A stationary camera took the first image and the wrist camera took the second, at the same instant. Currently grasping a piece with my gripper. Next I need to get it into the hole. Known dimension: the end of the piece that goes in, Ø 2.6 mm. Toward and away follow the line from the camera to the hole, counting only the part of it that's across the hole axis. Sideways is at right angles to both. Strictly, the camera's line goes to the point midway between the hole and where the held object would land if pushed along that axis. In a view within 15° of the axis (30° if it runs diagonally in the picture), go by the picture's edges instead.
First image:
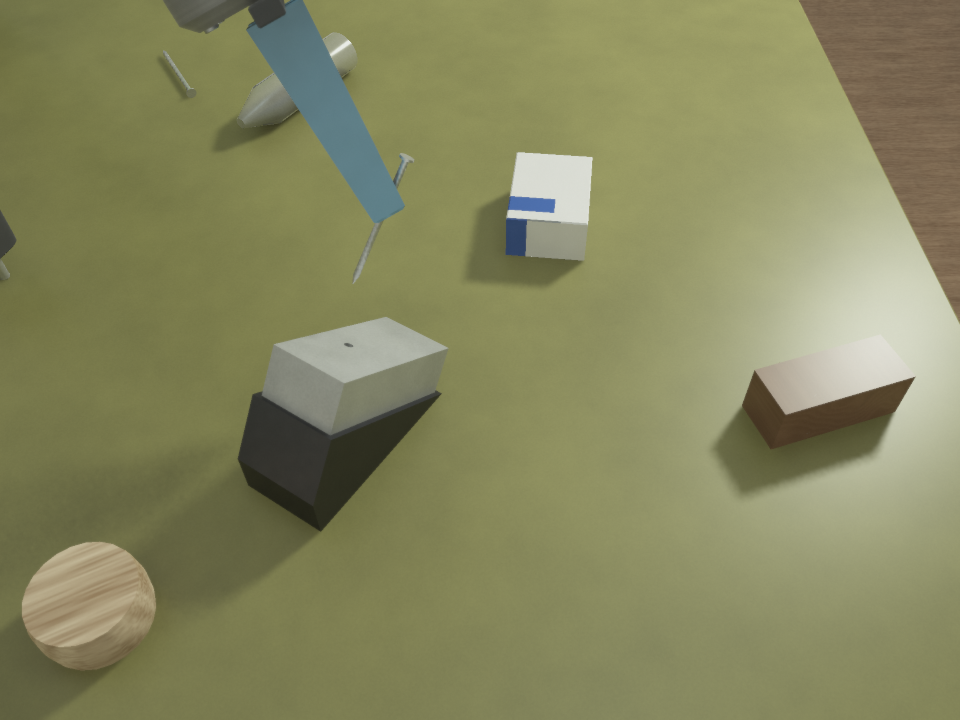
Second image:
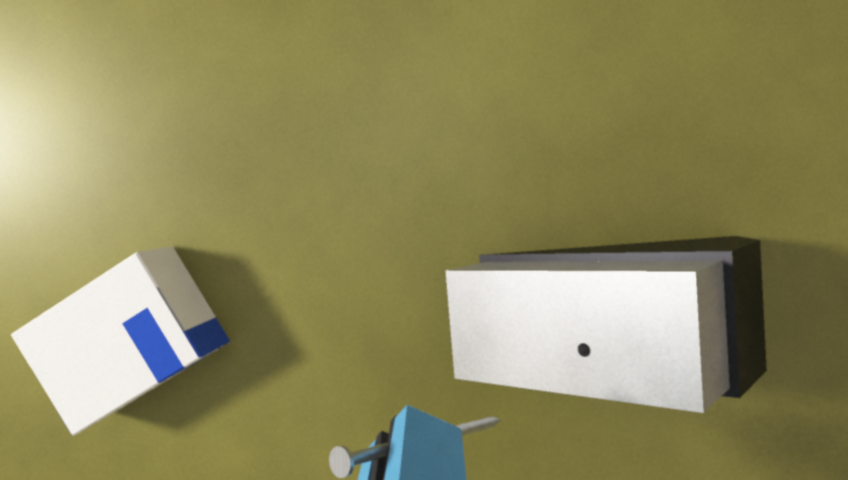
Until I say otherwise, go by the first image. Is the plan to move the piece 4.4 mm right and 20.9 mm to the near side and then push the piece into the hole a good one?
Not yet. Swing the piece's tail end 8° left and 5° to the far side, pivoting on its tip. Then make that move, and guide it straight in.

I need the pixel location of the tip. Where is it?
x=352, y=283

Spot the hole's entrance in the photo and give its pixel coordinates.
x=348, y=345

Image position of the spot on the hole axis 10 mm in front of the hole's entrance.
x=355, y=320

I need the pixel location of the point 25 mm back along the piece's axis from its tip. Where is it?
x=377, y=227

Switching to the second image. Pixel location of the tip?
x=500, y=419

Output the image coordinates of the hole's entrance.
x=583, y=350

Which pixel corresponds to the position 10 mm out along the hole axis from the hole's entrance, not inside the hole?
x=564, y=359

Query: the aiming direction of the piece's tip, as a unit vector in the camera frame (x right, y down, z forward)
[0.65, 0.05, 0.76]

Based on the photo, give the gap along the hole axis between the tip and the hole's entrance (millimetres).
16.8

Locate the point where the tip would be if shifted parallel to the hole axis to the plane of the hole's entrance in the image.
x=534, y=400

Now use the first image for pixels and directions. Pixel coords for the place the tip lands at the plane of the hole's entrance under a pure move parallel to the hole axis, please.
x=342, y=323
